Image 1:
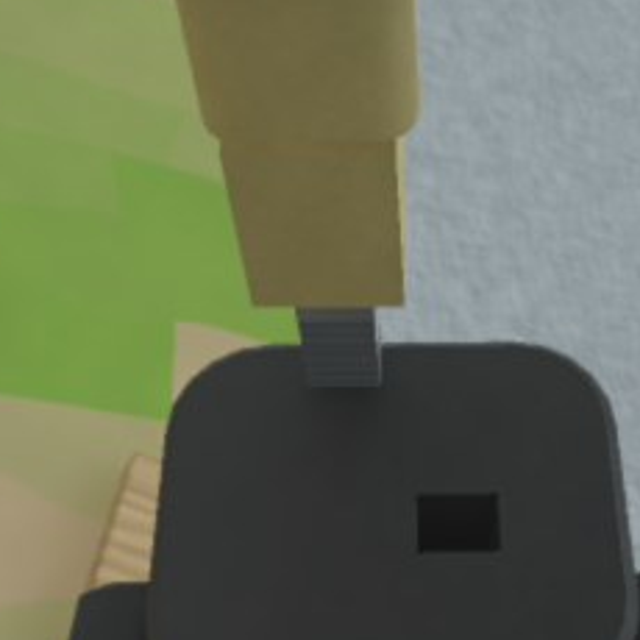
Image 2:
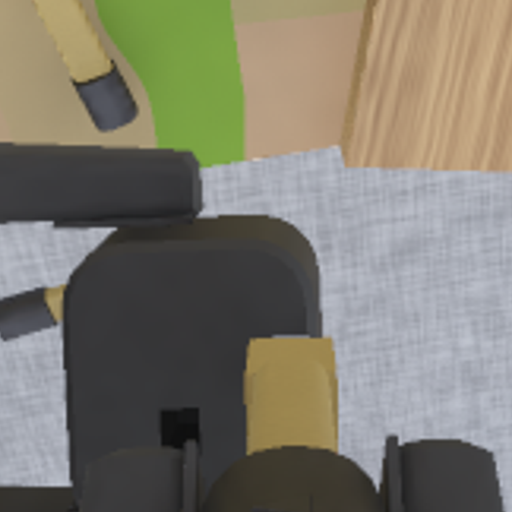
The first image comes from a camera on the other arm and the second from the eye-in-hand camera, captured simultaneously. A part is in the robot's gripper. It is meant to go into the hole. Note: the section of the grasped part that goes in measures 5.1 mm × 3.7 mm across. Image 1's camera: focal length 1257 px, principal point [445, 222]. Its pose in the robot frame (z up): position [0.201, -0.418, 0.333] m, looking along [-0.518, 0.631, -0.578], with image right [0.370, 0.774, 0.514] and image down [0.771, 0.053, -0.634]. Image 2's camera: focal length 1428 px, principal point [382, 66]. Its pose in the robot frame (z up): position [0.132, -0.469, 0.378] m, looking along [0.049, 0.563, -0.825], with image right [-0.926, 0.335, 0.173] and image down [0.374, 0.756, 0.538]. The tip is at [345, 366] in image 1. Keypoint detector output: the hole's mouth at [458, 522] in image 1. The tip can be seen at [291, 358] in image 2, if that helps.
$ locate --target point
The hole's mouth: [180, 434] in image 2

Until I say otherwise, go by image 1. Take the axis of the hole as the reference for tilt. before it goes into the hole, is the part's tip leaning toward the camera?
yes
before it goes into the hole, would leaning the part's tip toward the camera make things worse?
yes
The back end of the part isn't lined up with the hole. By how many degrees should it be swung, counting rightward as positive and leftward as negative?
+2°
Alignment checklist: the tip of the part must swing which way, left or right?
left
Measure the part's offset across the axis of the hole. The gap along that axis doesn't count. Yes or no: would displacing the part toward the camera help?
Yes
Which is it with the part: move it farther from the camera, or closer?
Move it closer to the camera, 11.8 mm.
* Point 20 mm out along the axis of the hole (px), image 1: [472, 370]
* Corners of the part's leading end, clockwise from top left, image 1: [312, 344], [382, 344], [380, 388], [308, 388]
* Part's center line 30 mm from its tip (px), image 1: [306, 54]
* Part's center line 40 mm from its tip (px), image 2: [292, 476]
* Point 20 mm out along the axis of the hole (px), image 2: [151, 504]
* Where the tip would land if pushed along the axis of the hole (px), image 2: [291, 357]
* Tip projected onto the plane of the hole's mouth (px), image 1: [345, 368]
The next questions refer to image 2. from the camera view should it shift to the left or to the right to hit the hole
to the left
